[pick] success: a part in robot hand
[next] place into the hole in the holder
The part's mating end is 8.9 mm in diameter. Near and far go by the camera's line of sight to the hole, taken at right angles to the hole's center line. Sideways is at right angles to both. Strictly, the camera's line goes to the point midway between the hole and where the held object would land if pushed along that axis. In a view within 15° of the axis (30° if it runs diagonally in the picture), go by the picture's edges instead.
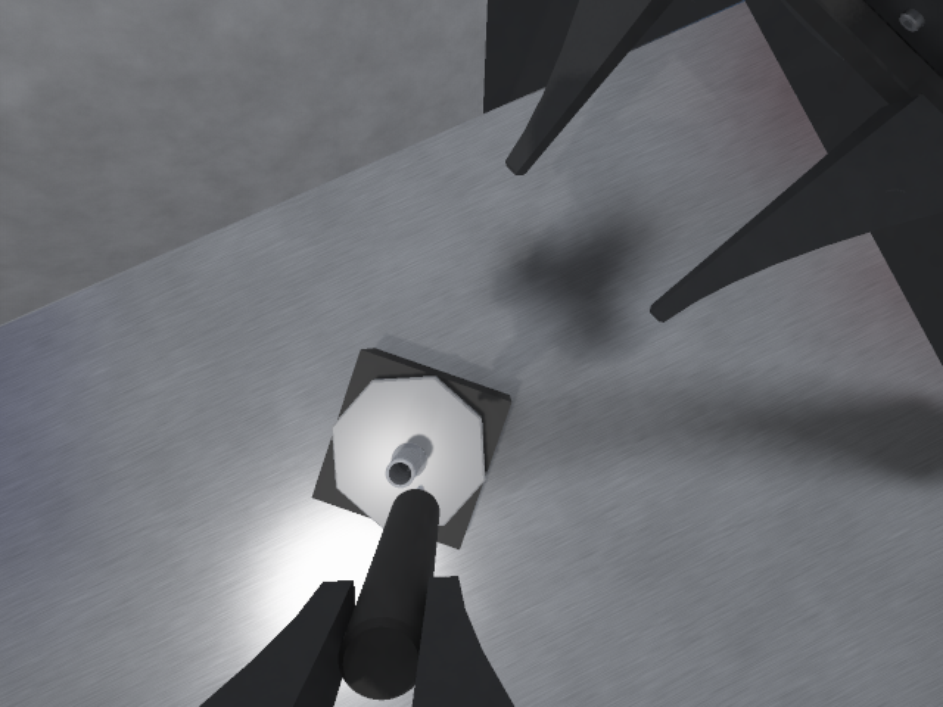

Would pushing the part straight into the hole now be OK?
No. Swing the part's back end 4° left, pivoting on its tip. Move the part 9 mm left and 15 mm farther from the camera. Then guide it straight in.
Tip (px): [421, 487]
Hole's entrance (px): [400, 473]
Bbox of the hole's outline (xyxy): [388, 462, 411, 485]
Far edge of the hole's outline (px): [394, 483]
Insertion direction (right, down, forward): [0.03, -0.05, 1.00]
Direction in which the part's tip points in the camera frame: [-0.04, -0.07, 1.00]
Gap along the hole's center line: 44 mm
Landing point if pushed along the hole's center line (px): [436, 454]
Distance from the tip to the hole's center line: 18 mm
